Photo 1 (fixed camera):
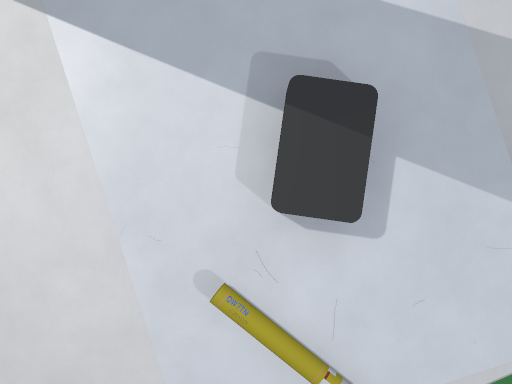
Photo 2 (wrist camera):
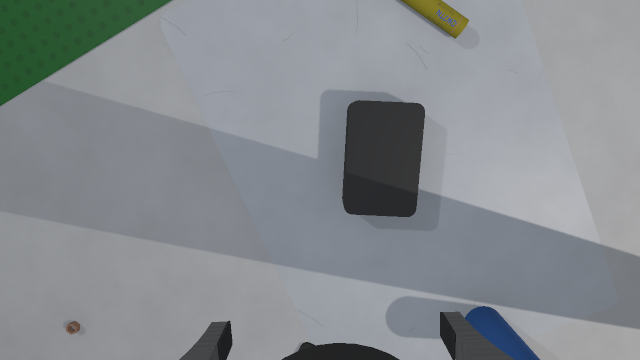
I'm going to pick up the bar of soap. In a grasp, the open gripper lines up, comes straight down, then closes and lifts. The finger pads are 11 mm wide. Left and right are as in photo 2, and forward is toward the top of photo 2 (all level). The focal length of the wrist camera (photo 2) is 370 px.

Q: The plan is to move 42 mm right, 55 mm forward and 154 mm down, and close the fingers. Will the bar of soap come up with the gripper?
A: Yes.
